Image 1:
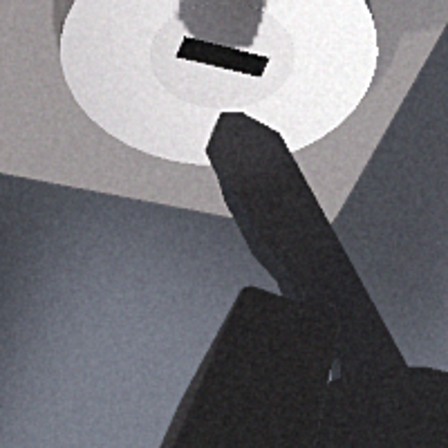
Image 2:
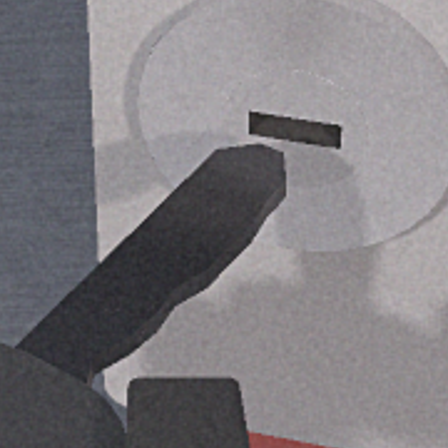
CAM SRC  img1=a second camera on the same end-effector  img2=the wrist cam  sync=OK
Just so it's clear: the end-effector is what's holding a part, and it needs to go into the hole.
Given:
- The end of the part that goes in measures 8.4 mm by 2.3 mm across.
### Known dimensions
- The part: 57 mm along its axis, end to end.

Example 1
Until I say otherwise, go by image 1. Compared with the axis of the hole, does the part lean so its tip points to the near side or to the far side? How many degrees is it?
7° to the near side

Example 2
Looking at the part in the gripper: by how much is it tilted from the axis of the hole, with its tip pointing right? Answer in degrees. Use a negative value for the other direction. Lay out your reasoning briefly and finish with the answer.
Tip at (227, 120)
30 mm back along its center line: (352, 354)
If it were straight, that would be at (243, 356)
The difference has a component of 109.5 px right
At about 11.48 px/mm, that's 109.5 / 11.48 = 9.5 mm
Its back end leans asin(9.5 / 30) = 18° that way, so its tip points left
Final answer: -18

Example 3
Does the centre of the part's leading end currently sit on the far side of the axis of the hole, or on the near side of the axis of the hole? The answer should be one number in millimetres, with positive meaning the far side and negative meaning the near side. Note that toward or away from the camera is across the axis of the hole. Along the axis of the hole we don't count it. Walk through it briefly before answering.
Image 1: tip at (227, 120), hole at (223, 57)
Image 2: tip at (271, 157), hole at (294, 129)
Let g be the gap along the axis, d the offset away from image 1's camera, and s the offset to the right in image 1
s ≈ 0.0 mm
In image 1 it looks 6.3 mm out along the axis: 0.66 g + 0.75 d = 6.3
In image 2 it looks 3.1 mm out along the axis: 0.64 g - 0.64 d + 0.42 s = 3.1
Solving: g = 7.0 mm, d = 2.2 mm
Final answer: 2.2
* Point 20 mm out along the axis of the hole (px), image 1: (232, 198)
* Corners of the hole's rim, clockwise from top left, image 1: (184, 35), (270, 57), (260, 77), (174, 56)
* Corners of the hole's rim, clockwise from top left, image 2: (249, 110), (342, 125), (340, 149), (248, 134)
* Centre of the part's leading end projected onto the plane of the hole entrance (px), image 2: (287, 111)
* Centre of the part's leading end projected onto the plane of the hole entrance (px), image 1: (224, 73)
